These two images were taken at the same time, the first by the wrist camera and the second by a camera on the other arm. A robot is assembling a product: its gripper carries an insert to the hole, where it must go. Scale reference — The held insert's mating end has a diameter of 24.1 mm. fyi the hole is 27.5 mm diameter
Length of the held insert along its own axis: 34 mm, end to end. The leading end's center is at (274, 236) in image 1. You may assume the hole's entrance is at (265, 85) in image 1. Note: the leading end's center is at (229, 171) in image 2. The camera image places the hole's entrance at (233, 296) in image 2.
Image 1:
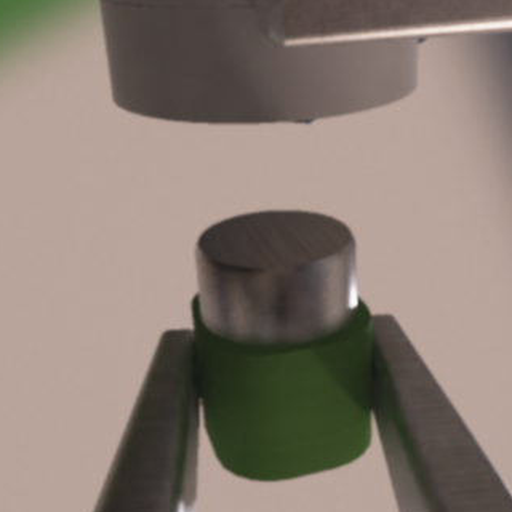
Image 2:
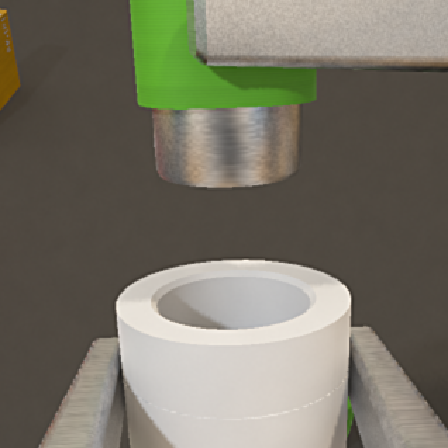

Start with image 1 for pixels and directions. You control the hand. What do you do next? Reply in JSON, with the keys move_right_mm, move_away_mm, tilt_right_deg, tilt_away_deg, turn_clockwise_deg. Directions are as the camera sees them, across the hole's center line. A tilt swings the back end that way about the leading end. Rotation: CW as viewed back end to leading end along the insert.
{"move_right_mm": 0.0, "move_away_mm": 0.0, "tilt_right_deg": 0, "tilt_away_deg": 0, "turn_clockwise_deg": 0}
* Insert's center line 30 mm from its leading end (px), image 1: (284, 406)
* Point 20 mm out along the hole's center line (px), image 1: (274, 221)
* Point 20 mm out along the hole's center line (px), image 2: (229, 185)
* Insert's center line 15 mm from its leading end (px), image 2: (226, 77)
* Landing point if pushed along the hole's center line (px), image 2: (233, 296)
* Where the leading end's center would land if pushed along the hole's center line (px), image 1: (265, 85)
